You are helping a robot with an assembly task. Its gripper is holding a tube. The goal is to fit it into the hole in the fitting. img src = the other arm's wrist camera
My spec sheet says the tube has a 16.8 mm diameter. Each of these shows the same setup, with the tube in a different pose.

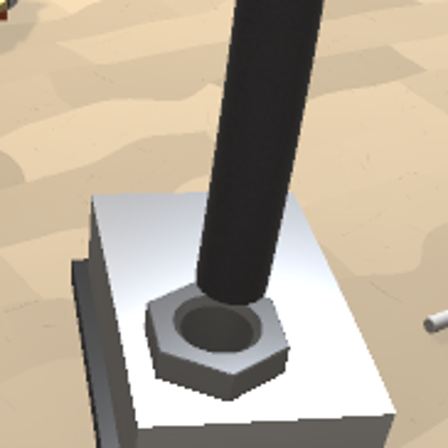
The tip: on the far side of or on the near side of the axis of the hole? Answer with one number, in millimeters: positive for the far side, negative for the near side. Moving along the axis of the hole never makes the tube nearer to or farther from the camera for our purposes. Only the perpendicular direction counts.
1.5
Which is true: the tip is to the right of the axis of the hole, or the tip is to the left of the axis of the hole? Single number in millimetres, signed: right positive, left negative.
1.5
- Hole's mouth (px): (218, 323)
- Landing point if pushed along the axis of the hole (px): (224, 320)
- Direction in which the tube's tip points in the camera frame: [0.00, 0.74, 0.68]

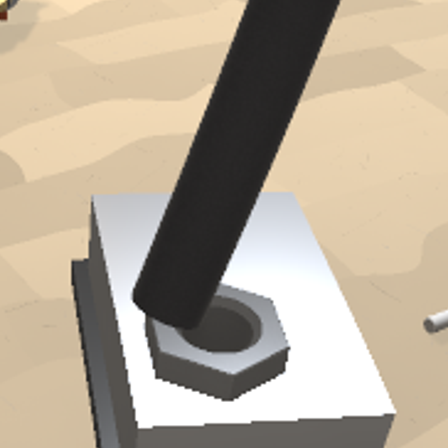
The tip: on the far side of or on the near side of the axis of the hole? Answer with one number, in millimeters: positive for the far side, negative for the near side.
-11.4
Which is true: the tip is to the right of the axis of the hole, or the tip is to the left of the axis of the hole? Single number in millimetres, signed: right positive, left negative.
-11.9
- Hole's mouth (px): (218, 323)
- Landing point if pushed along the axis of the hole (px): (162, 347)
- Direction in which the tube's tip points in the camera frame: [-0.28, 0.82, 0.50]

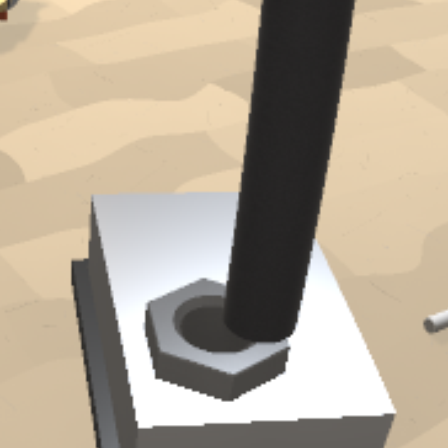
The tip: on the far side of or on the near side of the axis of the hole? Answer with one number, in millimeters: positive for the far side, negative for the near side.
-8.4
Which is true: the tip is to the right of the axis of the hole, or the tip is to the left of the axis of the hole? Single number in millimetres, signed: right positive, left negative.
9.2
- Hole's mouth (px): (218, 323)
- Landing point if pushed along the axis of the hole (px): (252, 353)
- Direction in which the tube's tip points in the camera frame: [0.03, 0.75, 0.66]

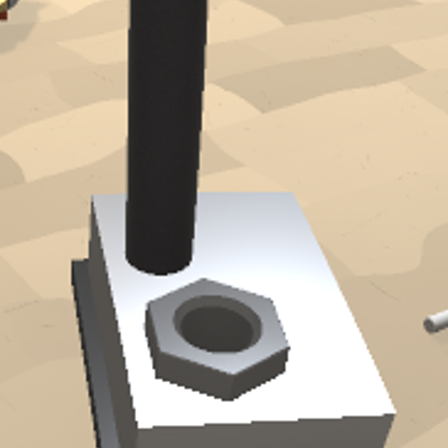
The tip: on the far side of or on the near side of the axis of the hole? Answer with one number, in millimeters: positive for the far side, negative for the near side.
19.6
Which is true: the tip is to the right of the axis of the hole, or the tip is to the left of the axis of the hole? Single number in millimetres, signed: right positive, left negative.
-16.3
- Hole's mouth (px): (218, 323)
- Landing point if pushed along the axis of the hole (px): (157, 265)
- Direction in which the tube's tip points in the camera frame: [0.06, 0.74, 0.67]

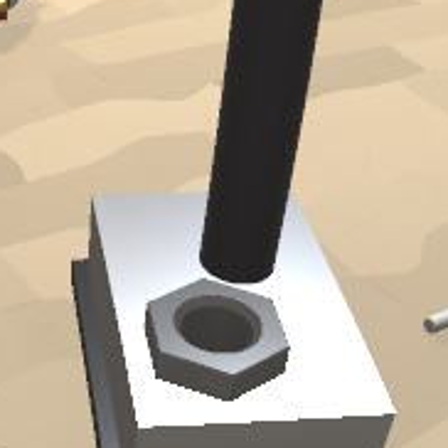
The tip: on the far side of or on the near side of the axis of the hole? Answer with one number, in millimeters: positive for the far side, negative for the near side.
-2.1
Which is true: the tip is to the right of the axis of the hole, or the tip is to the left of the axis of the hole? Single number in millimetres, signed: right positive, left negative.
1.9
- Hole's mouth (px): (218, 323)
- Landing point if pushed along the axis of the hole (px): (225, 330)
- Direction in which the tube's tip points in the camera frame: [0.01, 0.75, 0.66]

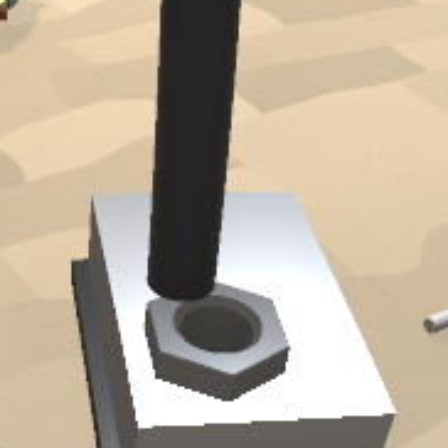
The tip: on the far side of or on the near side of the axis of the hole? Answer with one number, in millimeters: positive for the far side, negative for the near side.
13.2
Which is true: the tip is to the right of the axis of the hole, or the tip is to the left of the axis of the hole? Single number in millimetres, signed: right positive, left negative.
-10.2
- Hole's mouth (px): (218, 323)
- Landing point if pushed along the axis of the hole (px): (180, 283)
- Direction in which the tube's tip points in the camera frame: [0.04, 0.79, 0.62]

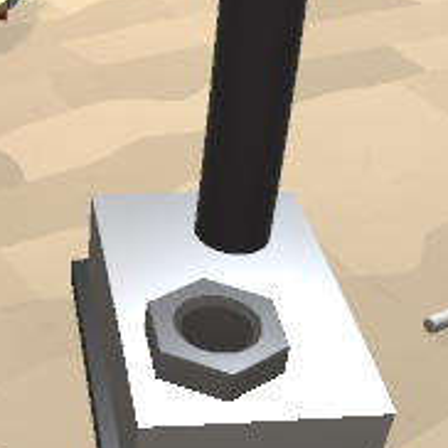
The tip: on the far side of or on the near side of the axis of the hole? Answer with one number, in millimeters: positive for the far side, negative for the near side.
0.0
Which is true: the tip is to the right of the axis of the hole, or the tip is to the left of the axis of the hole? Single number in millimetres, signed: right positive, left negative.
0.0
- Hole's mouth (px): (218, 323)
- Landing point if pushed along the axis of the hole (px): (218, 323)
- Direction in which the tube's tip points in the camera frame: [0.02, 0.76, 0.66]

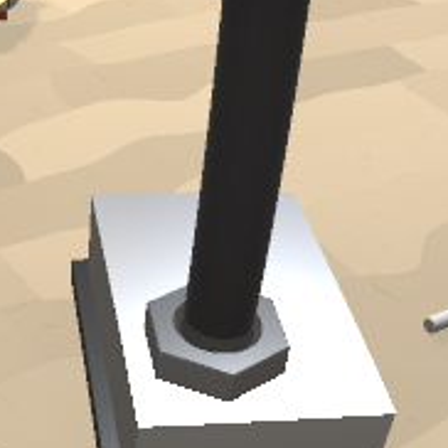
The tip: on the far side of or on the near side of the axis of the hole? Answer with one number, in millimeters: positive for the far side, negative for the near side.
0.0
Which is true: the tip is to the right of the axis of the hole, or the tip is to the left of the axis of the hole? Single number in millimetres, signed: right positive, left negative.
0.0
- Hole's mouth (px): (218, 323)
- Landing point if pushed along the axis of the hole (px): (217, 323)
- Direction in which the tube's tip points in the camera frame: [0.01, 0.76, 0.65]
